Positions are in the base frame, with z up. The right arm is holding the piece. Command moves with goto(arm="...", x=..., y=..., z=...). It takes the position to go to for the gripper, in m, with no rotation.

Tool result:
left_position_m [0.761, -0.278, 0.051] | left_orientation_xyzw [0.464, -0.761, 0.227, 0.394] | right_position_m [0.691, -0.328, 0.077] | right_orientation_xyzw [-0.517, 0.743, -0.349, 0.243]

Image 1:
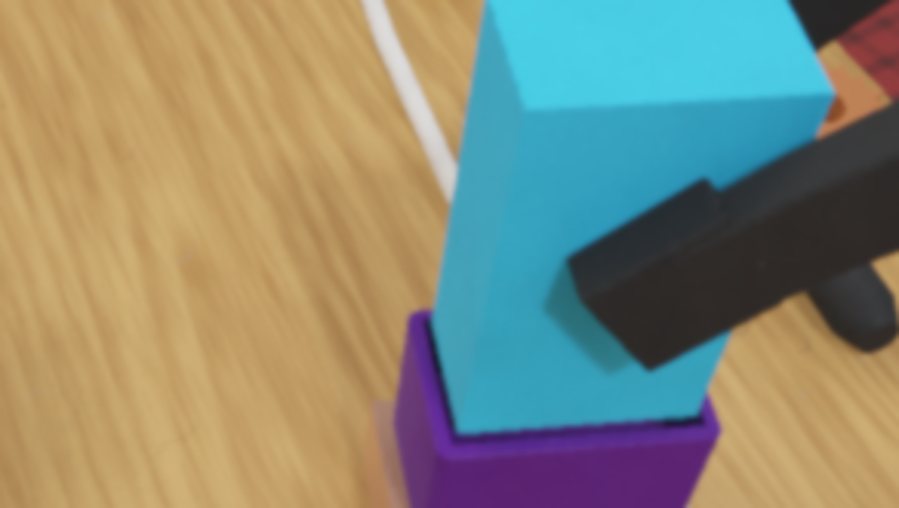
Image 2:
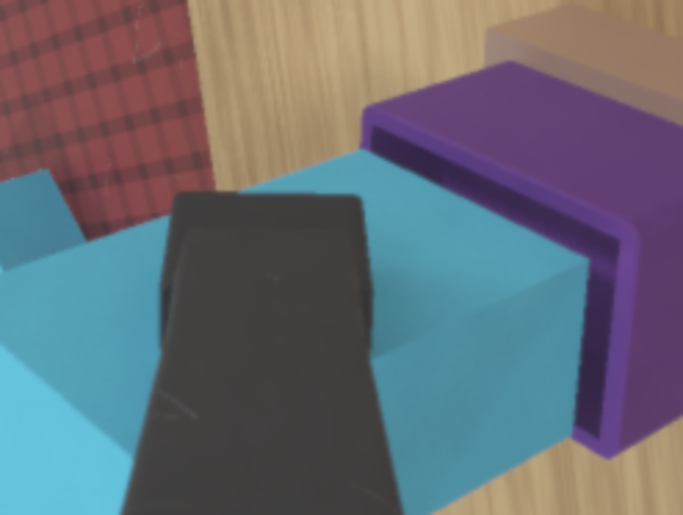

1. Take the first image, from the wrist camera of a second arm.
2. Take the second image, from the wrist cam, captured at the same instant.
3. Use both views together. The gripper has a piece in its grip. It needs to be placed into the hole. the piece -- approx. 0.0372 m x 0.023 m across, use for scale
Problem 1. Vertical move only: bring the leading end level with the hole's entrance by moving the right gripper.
goto(arm="right", x=0.691, y=-0.328, z=0.075)

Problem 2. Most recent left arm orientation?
[0.464, -0.761, 0.227, 0.394]

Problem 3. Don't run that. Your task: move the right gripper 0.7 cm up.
goto(arm="right", x=0.691, y=-0.328, z=0.084)
